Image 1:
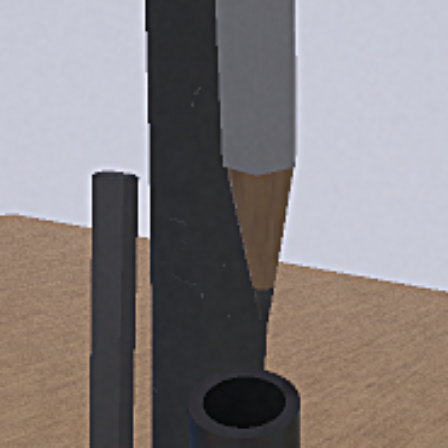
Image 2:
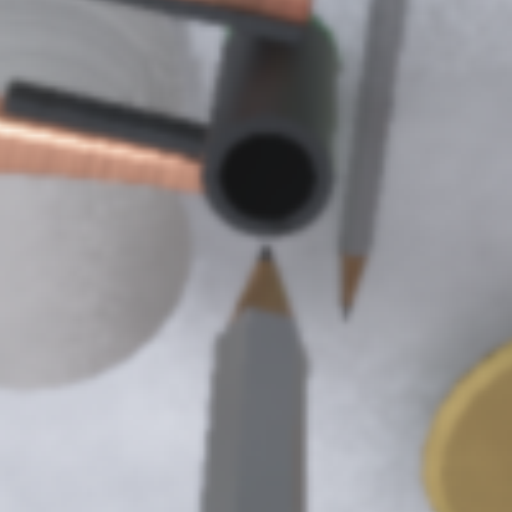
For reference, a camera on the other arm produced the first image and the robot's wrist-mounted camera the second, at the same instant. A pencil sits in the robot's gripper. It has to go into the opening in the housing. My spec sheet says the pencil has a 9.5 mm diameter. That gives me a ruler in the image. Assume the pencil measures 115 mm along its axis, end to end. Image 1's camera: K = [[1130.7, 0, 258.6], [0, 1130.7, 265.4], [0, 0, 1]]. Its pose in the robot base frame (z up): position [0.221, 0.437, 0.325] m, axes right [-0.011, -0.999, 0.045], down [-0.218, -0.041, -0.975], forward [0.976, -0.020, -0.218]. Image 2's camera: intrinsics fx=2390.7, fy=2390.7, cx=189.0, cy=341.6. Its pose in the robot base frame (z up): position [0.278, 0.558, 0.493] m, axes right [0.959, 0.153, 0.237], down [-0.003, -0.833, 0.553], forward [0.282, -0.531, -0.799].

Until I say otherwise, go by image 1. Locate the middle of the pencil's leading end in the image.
x=264, y=322
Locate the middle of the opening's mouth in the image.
x=244, y=401
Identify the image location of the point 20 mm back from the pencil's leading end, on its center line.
x=260, y=177
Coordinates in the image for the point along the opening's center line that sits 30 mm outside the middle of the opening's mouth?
x=237, y=197
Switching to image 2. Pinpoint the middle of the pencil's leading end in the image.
x=266, y=248
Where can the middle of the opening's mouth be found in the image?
x=267, y=177
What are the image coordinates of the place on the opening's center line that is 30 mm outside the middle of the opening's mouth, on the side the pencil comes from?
x=254, y=302
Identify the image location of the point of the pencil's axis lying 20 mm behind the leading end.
x=262, y=337
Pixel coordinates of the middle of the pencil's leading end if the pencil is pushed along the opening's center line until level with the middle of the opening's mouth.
x=271, y=202
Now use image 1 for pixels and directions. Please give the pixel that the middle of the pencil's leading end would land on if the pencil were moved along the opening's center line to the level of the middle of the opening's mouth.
x=265, y=397
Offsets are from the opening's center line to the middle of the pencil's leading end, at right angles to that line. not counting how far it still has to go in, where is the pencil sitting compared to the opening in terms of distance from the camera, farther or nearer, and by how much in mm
farther, 0.8 mm
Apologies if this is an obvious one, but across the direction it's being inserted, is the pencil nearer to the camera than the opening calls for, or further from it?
further
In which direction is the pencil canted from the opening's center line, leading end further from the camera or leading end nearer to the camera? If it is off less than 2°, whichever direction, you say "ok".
ok
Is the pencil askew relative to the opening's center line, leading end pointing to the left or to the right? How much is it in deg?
0°
